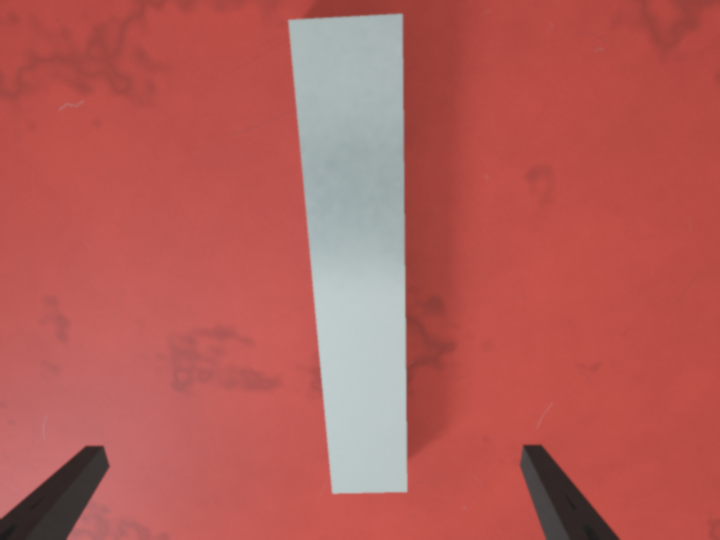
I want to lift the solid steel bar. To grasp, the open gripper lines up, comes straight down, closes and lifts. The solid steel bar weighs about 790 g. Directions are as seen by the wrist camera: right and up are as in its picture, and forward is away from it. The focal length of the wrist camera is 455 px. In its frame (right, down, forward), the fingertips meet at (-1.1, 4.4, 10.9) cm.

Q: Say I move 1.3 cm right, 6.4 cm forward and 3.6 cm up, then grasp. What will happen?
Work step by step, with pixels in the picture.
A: Open fingertips: (235, 293) and (496, 290)
Their height above the table: 0.9 cm
Way in: clear.
The fingers overlap it by 0.8 cm from their tips.
Width at the pads: 3.2 cm
Once gripped, the pads press on it head-on.
Weight: about 790 g
Center of mass: (360, 294), 0.2 cm horizontally from the middle of where it's gripped
The pads can hold that.
Answer: It's held firmly, and lifts cleanly.
